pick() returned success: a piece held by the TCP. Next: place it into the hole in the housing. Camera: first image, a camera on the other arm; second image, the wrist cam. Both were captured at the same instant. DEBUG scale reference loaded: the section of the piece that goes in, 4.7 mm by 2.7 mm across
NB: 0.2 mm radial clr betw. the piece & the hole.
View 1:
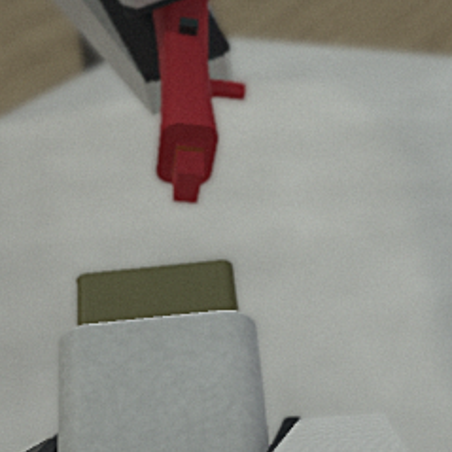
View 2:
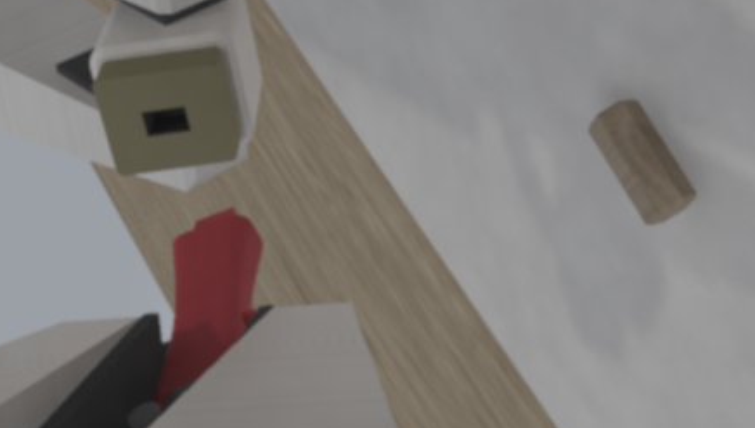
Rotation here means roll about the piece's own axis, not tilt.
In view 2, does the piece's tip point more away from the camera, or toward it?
away
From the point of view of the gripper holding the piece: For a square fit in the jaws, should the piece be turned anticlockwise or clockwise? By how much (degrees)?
16 deg clockwise
